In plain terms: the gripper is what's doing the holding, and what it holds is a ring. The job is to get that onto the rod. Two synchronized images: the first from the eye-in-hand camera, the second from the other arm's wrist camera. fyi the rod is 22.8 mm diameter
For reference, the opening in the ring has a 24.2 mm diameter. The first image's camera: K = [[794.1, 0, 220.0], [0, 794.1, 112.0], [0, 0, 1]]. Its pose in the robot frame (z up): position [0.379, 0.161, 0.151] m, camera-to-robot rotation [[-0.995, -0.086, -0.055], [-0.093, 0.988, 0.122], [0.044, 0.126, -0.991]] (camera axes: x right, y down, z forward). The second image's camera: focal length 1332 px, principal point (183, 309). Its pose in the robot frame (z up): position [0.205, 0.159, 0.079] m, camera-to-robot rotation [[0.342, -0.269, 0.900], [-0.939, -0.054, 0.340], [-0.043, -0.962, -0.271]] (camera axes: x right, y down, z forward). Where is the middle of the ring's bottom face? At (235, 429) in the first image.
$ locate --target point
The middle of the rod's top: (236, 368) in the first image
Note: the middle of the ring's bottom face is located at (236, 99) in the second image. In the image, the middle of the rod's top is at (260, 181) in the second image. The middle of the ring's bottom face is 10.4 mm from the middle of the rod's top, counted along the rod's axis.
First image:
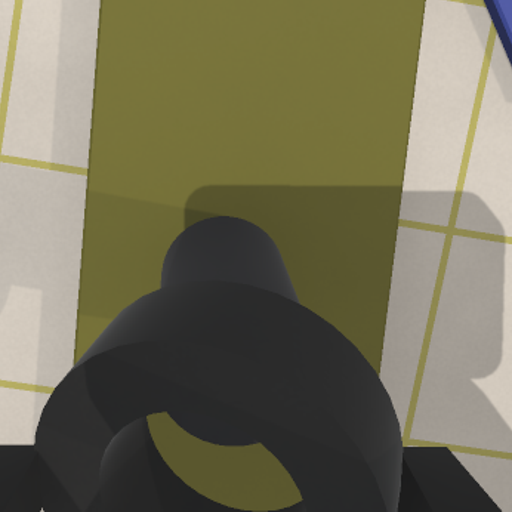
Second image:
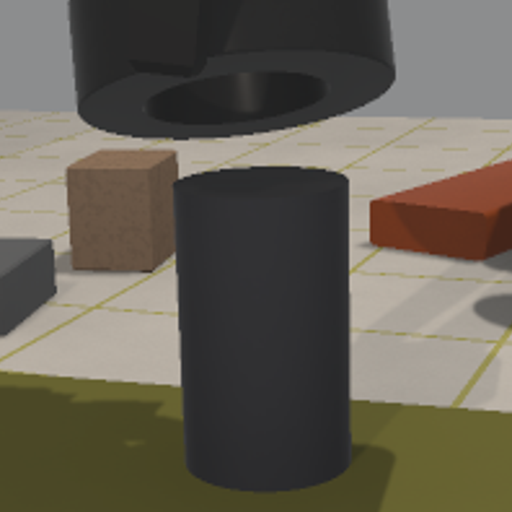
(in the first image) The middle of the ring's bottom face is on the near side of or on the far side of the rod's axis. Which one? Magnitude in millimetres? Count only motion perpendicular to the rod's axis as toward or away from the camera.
far side, 2.9 mm
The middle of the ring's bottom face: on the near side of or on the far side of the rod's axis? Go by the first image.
far side
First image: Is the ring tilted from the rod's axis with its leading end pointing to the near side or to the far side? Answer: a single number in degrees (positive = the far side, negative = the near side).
-6
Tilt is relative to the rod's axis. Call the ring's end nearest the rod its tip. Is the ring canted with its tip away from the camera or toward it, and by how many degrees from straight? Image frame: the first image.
Tip toward the camera, 6°
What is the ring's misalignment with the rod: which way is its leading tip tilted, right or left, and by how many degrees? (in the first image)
Right, 21 degrees
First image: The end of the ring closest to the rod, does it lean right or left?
It leans right.
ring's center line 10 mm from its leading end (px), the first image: (210, 484)
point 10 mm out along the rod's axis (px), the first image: (241, 404)
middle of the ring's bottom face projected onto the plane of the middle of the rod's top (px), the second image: (238, 180)
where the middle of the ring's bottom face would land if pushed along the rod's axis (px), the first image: (231, 389)
